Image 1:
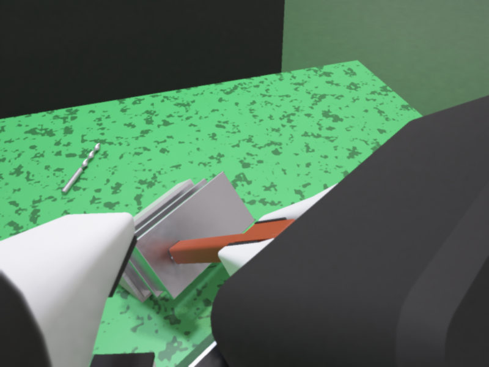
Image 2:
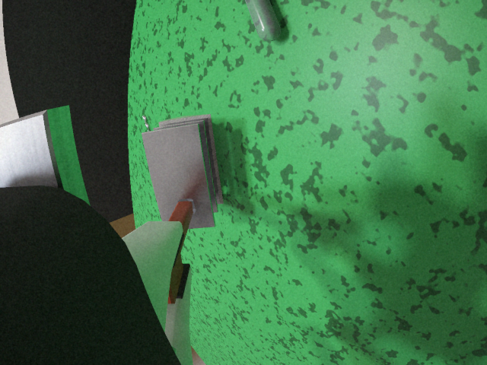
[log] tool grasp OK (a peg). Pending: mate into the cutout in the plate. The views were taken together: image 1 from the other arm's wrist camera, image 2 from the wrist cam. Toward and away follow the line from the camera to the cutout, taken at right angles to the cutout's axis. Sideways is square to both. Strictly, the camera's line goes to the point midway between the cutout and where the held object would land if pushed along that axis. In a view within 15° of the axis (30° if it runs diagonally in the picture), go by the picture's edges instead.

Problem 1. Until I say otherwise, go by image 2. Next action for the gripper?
Swing the peg's rear end 5° to the far side, pivoting on its leading end. Turn it 4° counterclockwise, as seen from its rear end. Shift the peg 0.9 mm to the near side. Then push it straight in.
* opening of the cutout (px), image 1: (180, 252)
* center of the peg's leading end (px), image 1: (179, 252)
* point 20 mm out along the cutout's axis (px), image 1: (198, 250)
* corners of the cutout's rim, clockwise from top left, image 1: (166, 251), (181, 237), (193, 254), (178, 268)
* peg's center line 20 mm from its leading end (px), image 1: (200, 250)
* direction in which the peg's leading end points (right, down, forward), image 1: [-0.66, 0.17, 0.73]
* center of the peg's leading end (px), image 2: (185, 208)
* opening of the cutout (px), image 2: (186, 206)
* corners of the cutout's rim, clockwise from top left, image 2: (176, 199), (193, 198), (196, 213), (180, 215)
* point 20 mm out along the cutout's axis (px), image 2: (179, 221)
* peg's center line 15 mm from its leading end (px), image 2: (181, 217)
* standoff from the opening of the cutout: 0.7 mm
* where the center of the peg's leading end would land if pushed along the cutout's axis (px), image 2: (185, 207)
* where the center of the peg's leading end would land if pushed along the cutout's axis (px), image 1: (178, 252)
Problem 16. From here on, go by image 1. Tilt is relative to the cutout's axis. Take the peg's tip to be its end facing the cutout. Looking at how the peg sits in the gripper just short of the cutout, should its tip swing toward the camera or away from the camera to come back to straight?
Its tip should swing 5° away from the camera.
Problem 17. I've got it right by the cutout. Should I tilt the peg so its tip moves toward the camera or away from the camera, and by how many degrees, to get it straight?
Tip away from the camera, 5°
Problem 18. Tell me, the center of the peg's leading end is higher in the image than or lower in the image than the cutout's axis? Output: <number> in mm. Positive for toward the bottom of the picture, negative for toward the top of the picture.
-0.3
